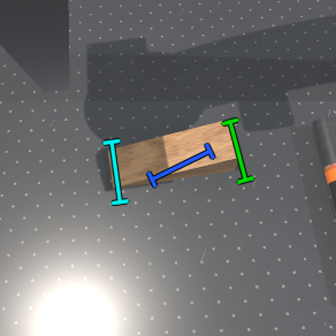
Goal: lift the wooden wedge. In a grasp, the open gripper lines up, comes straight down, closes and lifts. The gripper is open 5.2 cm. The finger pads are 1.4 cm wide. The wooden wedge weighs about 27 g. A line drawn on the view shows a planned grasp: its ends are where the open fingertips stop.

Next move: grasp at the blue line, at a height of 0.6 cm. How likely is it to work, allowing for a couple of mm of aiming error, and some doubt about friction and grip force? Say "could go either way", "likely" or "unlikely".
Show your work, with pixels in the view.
Open fingertips: [151, 179] and [209, 151]
Way in: a finger hits the wooden wedge at [223, 143].
Answer: unlikely
